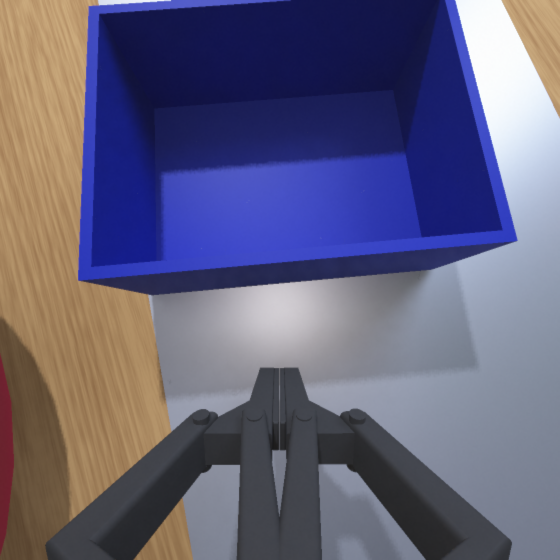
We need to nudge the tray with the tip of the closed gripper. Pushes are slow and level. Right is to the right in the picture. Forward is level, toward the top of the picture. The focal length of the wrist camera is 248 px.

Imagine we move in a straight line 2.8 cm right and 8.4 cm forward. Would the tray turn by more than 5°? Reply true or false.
true

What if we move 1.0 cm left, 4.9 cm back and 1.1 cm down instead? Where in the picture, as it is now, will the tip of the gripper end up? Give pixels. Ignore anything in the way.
(255, 495)

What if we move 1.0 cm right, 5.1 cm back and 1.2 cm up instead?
(310, 550)
